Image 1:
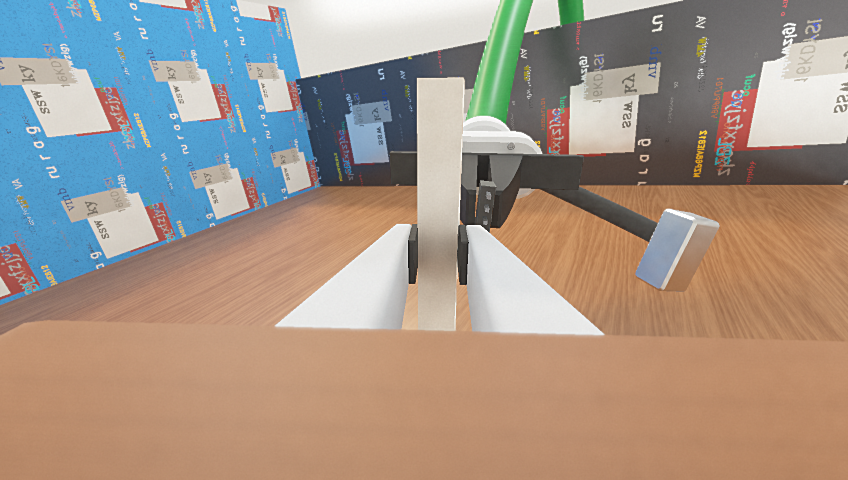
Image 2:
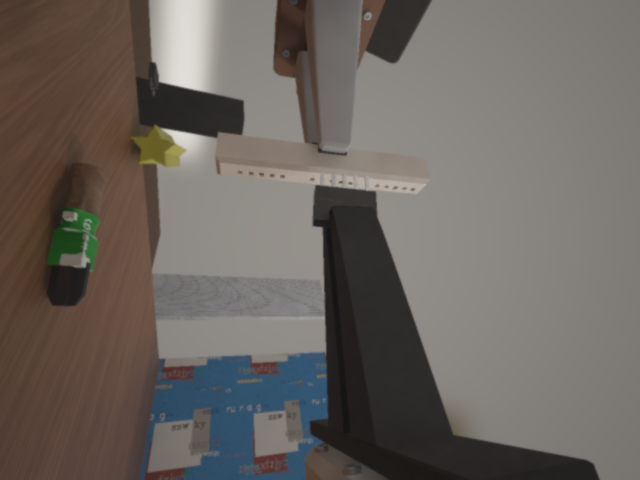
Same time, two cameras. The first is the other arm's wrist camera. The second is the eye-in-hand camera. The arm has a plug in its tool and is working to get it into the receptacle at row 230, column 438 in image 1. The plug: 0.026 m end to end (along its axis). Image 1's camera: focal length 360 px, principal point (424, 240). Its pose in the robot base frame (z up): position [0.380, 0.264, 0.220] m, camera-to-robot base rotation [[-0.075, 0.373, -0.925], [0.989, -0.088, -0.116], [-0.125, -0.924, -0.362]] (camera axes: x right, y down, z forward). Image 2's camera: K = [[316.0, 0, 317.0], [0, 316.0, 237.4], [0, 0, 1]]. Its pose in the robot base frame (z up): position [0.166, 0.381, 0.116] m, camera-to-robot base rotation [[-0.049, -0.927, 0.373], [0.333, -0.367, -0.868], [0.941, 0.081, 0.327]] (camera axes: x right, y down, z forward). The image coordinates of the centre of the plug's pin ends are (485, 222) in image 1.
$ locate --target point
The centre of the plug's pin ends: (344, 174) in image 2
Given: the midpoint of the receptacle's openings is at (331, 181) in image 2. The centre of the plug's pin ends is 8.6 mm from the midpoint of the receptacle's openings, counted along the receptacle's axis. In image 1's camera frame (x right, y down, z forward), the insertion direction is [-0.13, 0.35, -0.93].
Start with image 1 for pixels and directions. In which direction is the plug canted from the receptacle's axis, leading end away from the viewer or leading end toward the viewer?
toward

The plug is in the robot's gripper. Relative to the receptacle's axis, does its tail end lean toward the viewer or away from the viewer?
away

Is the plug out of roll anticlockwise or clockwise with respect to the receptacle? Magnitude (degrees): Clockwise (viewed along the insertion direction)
anticlockwise, 4°

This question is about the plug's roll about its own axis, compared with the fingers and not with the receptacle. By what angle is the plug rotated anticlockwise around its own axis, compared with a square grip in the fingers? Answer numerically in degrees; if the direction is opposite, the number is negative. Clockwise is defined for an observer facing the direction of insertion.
+4

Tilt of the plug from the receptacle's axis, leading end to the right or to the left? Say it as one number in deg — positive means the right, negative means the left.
+1

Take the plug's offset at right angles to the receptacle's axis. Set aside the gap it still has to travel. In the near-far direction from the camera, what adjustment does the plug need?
Move it farther from the camera.
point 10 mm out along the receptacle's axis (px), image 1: (440, 222)
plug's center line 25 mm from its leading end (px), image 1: (482, 210)
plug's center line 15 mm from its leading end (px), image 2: (344, 203)
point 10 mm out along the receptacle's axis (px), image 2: (332, 198)
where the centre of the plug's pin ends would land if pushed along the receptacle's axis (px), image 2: (343, 159)
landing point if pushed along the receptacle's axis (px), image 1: (486, 229)
